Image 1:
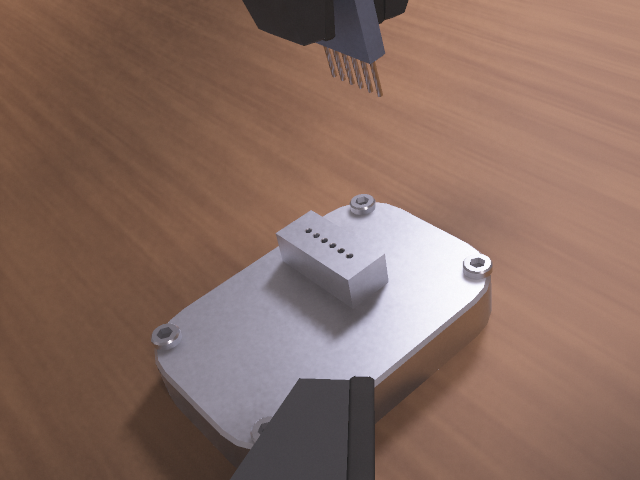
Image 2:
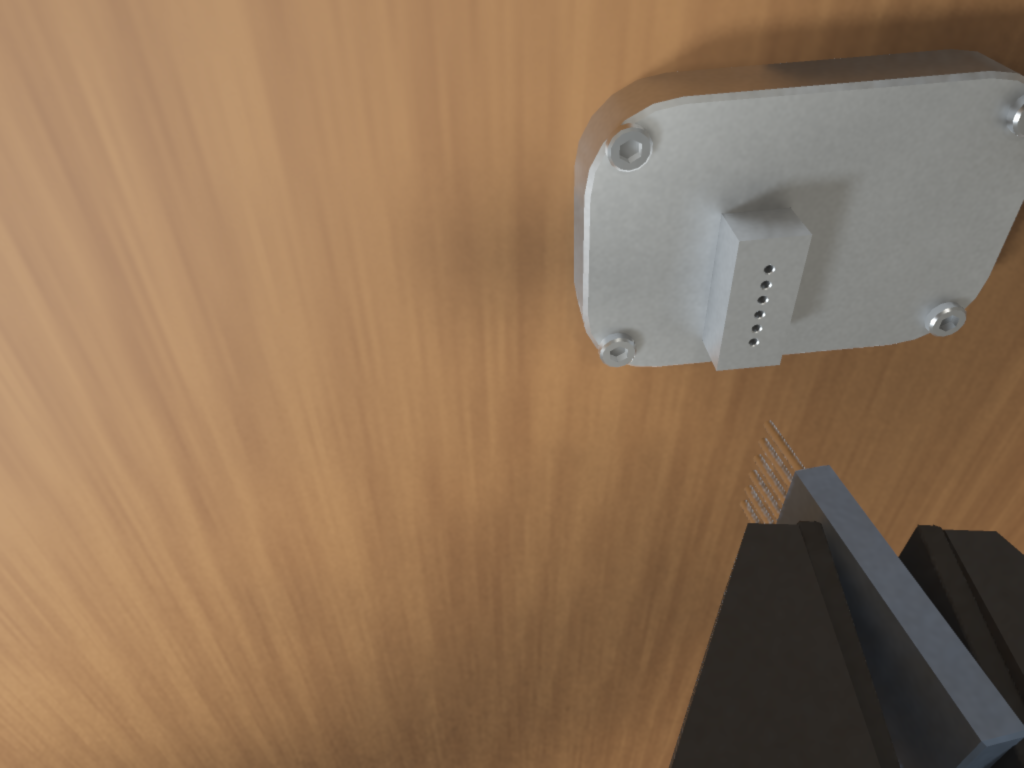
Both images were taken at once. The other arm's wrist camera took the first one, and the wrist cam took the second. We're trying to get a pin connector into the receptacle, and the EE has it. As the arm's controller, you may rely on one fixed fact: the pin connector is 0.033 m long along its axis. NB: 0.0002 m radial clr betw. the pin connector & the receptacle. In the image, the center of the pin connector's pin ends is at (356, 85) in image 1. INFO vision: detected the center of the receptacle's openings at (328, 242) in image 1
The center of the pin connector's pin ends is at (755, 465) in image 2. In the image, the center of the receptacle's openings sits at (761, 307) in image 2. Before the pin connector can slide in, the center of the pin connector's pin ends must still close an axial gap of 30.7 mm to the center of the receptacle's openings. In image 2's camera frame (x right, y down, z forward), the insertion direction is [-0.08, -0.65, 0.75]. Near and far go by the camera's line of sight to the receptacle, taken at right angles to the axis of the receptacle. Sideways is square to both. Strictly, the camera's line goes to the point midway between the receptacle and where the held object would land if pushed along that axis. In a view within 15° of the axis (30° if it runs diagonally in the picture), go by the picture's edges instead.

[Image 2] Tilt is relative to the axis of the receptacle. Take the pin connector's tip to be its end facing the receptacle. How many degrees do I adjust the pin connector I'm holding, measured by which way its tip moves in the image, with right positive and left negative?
6°
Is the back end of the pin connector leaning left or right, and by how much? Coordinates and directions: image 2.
Right, 6°
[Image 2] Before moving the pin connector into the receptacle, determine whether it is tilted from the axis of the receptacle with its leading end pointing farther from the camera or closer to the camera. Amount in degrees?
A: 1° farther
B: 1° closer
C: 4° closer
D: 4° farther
C
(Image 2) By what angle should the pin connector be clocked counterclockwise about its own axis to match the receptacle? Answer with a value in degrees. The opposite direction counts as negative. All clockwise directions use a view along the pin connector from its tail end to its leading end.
2
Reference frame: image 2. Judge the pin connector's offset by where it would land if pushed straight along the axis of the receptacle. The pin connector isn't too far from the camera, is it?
No, it isn't.
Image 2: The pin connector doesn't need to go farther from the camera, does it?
Yes, it does.
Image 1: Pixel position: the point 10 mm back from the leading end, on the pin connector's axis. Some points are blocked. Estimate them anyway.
(343, 36)
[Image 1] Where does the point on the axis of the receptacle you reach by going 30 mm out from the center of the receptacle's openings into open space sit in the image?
(303, 114)
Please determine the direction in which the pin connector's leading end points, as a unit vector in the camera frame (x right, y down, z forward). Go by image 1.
[0.26, 0.69, 0.68]
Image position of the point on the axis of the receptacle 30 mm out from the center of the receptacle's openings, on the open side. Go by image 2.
(853, 460)
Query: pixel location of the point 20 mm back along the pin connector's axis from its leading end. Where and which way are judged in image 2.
(858, 627)
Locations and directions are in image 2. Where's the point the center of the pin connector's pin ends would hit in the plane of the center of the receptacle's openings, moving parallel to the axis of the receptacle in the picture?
(681, 305)
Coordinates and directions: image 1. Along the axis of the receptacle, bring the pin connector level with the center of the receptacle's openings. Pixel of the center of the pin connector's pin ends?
(375, 217)
